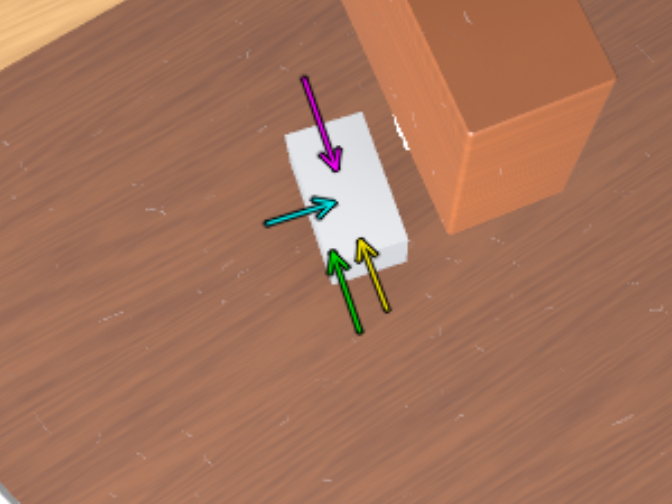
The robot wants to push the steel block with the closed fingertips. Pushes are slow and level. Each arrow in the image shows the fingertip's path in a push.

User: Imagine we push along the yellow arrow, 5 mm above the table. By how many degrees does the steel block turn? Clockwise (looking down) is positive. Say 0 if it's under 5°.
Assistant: 0
